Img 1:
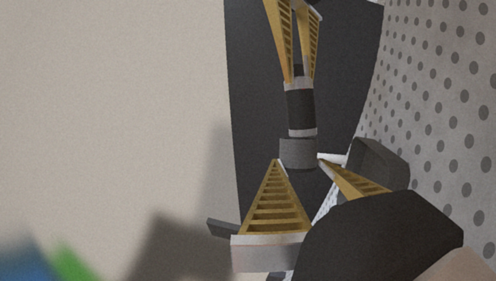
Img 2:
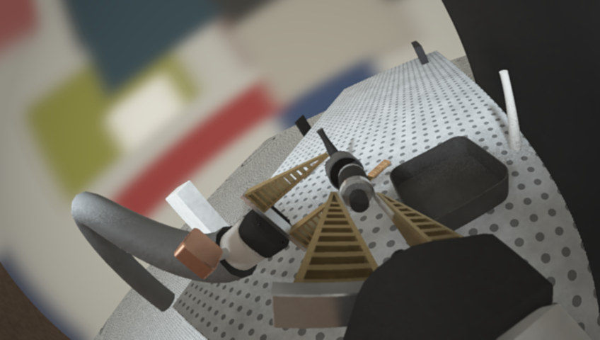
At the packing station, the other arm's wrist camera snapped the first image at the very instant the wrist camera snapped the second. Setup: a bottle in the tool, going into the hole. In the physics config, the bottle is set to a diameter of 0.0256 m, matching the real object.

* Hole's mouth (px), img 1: [298, 138]
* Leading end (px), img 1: [303, 136]
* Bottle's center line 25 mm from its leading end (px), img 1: [301, 108]
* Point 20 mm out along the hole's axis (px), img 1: [298, 116]
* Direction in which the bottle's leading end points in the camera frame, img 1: [0.12, 0.98, 0.18]
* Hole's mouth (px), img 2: [346, 174]
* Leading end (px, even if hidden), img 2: [352, 176]
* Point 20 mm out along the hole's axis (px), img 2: [351, 180]
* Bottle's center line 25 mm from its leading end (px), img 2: [354, 185]
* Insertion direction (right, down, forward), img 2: [-0.02, -0.28, 0.96]
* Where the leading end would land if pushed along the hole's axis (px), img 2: [351, 176]
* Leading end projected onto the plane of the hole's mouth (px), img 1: [303, 138]
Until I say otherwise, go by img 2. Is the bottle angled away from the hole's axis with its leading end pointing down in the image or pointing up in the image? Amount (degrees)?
0.7° down
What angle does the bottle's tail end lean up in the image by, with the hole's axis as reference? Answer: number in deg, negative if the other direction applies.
0.7
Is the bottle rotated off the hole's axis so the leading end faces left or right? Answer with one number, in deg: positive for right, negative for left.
9.3
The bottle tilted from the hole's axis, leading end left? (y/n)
No
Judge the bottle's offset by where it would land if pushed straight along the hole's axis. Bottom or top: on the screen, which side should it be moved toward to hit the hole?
top
